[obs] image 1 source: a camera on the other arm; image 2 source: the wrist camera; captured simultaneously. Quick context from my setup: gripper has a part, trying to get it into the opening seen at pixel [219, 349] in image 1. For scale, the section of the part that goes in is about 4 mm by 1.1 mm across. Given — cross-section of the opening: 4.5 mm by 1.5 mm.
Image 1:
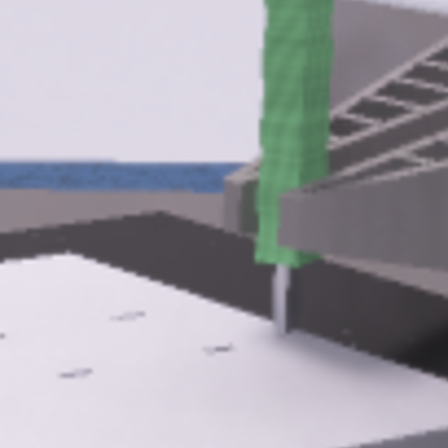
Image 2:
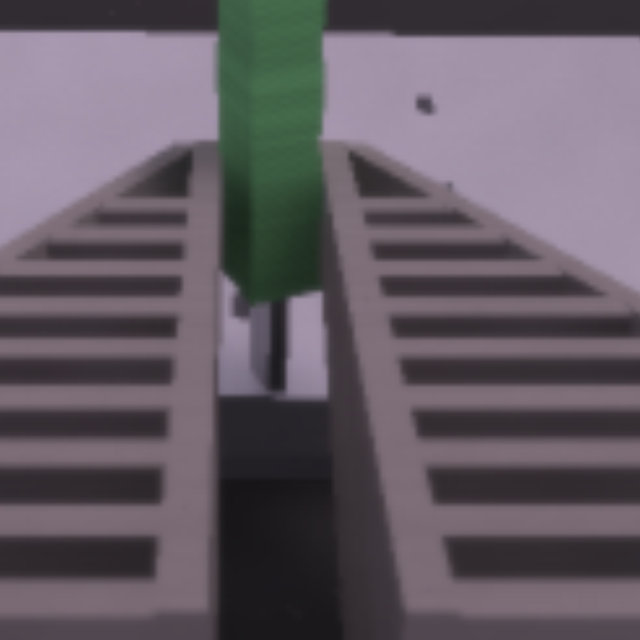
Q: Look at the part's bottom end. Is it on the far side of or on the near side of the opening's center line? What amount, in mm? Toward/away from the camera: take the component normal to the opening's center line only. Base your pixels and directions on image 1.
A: Far side, 8 mm

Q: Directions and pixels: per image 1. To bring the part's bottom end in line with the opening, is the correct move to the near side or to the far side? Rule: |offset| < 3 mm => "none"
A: Near side

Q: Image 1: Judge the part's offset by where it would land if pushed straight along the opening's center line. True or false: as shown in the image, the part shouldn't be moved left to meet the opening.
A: False

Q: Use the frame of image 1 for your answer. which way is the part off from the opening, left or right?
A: right

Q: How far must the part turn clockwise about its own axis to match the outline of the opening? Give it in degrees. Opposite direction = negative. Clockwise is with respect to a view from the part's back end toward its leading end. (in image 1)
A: 22.8
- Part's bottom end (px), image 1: [287, 331]
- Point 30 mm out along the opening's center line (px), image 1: [227, 61]
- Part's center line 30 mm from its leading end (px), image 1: [297, 50]
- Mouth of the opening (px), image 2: [242, 305]
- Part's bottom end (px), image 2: [267, 380]
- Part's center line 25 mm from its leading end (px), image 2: [270, 41]
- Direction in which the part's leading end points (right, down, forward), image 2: [0.00, 0.93, 0.36]
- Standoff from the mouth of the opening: 0 mm
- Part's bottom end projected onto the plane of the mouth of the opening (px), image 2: [267, 383]
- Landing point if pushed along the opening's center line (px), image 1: [287, 333]
